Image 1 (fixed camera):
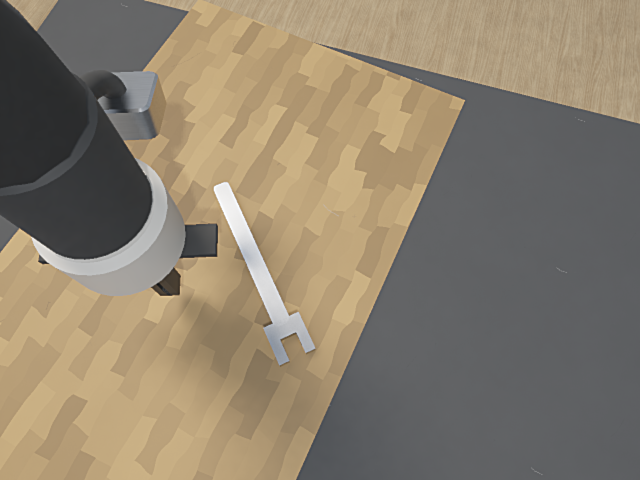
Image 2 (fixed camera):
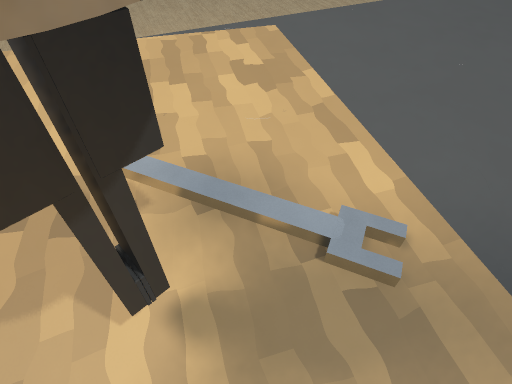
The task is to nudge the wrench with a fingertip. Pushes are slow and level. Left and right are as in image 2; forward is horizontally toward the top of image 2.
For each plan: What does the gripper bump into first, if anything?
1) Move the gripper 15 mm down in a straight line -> Nothing
